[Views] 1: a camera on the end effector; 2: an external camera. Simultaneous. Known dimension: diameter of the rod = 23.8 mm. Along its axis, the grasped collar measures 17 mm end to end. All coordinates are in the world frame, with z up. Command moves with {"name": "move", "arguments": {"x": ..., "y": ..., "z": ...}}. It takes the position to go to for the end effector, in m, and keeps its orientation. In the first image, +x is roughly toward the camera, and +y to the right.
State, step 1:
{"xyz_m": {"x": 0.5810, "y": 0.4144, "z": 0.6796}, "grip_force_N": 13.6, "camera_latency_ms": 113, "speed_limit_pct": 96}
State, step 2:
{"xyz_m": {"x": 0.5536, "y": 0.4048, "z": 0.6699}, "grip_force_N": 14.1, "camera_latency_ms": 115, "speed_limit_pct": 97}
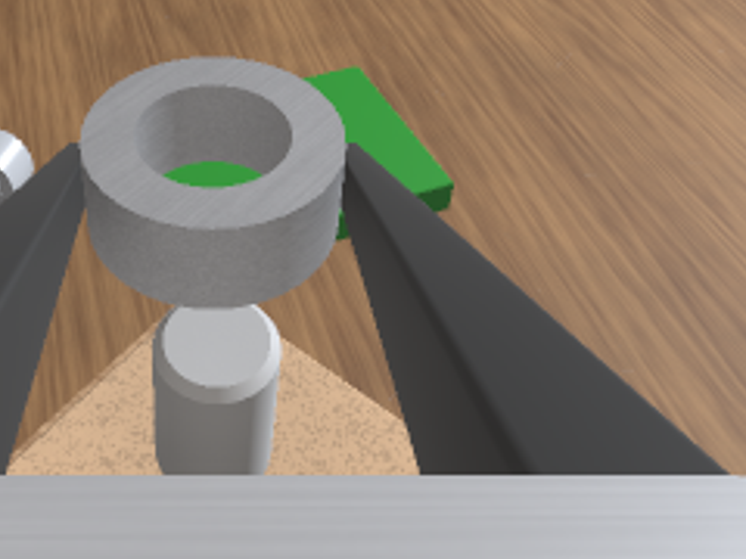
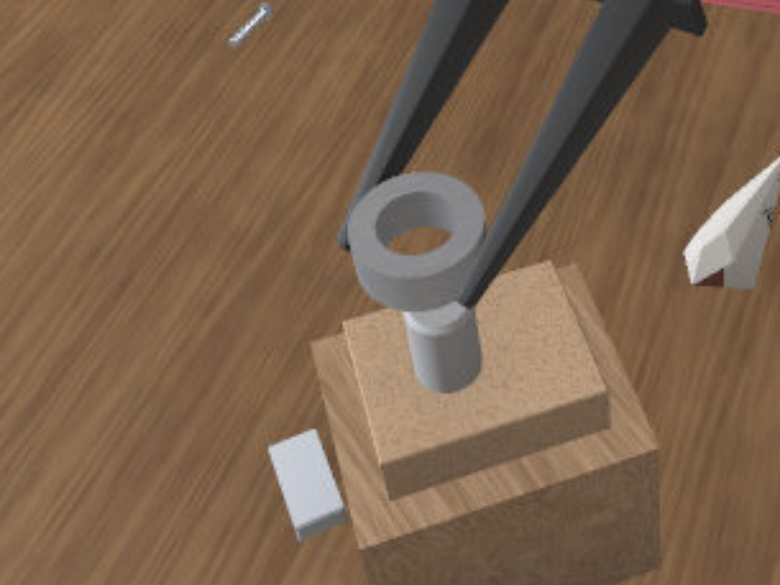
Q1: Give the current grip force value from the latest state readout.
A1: 14.1 N
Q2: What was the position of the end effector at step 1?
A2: {"x": 0.5810, "y": 0.4144, "z": 0.6796}
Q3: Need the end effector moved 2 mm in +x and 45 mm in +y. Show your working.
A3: Now at {"x": 0.5536, "y": 0.4048, "z": 0.6699}
Move by {"x": 0.0020, "y": 0.0450, "z": 0.0000}
x: 0.5536 + 0.0020 = 0.5556
y: 0.4048 + 0.0450 = 0.4498
z: 0.6699 + 0.0000 = 0.6699
Answer: {"name": "move", "arguments": {"x": 0.5556, "y": 0.4498, "z": 0.6699}}
